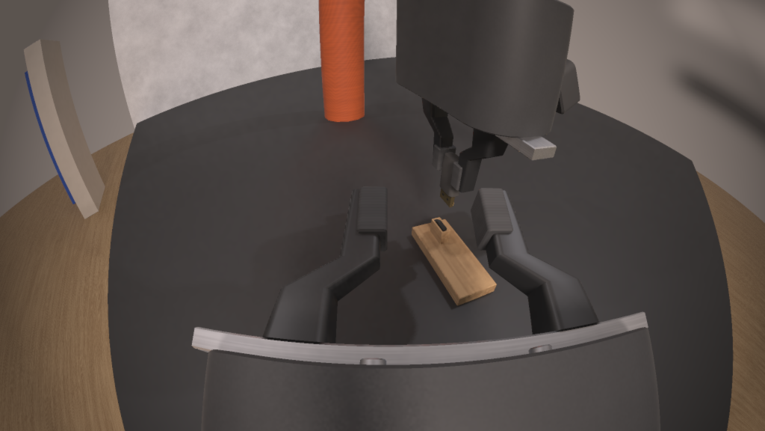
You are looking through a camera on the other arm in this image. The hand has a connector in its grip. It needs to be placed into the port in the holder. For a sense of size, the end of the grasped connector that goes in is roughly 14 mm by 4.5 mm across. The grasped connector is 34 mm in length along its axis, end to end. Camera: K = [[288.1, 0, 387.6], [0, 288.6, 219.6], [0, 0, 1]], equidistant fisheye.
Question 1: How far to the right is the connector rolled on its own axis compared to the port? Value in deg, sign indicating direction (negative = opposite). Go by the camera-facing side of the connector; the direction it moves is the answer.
-1
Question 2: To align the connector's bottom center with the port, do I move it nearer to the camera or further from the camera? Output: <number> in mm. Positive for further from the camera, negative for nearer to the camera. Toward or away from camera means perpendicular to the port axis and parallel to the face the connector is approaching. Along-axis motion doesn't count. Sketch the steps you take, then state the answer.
Bottom at (447, 201), port at (440, 224)
Gap along the axis ≈ 20.8 mm
Pushed straight in, it lands at (443, 224)
Its miss has a component of 0.8 px further from the camera
Scale that way ≈ 0.86 px/mm
Offset = 0.8 / 0.86 = 0.9 mm
Final answer: -0.9
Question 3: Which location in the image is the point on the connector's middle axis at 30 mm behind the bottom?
(453, 163)
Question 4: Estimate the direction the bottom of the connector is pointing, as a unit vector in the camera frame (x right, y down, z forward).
[-0.02, 0.78, 0.63]
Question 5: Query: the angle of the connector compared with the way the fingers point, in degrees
1°
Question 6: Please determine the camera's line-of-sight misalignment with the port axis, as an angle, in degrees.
51°
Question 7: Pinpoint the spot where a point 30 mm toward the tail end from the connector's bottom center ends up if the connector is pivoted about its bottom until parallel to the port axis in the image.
(453, 163)
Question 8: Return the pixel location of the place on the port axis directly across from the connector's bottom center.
(444, 201)
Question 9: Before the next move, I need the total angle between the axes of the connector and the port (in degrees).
1°
